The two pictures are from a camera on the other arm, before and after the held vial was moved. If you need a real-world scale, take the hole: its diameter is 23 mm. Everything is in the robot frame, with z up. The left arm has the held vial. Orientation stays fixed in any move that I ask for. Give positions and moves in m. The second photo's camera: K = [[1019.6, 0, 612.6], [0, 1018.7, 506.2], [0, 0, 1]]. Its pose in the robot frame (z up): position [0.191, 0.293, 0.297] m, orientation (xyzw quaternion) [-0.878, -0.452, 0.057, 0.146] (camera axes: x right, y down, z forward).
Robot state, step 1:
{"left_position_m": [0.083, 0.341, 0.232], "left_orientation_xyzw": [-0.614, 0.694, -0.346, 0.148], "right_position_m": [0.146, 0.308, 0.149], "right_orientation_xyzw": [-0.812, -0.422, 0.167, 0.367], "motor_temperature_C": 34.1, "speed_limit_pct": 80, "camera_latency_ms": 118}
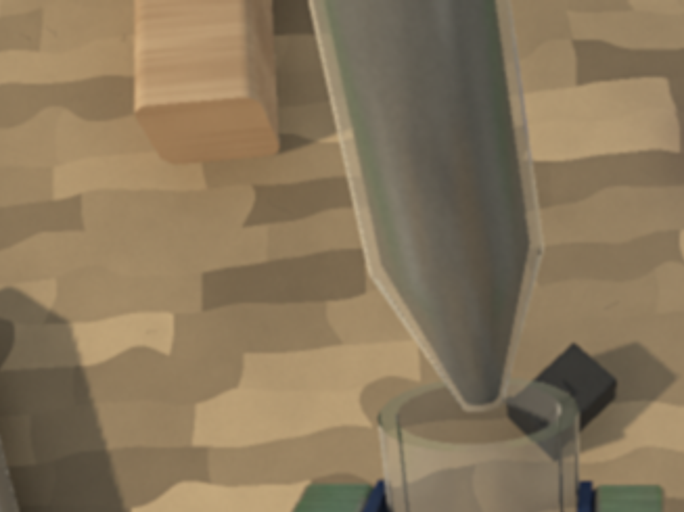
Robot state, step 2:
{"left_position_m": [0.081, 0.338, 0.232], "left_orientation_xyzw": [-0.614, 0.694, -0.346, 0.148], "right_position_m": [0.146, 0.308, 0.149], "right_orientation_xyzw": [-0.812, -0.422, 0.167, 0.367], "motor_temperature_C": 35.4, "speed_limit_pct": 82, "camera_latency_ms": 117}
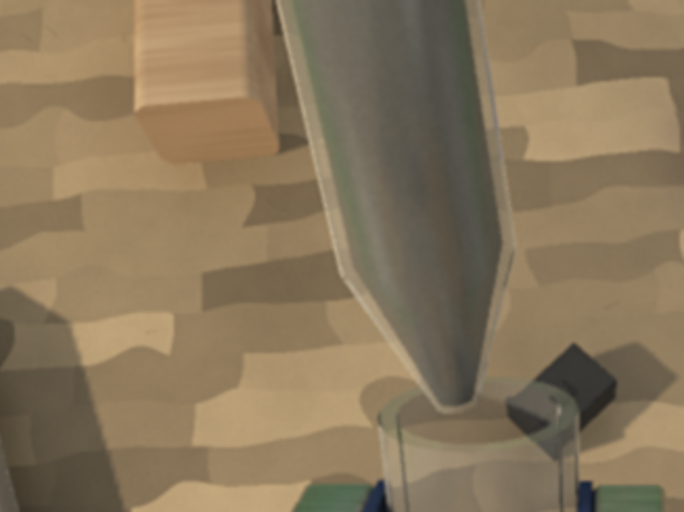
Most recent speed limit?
82%
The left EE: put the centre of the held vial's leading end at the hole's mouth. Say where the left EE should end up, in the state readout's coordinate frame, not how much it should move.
[0.081, 0.341, 0.226]
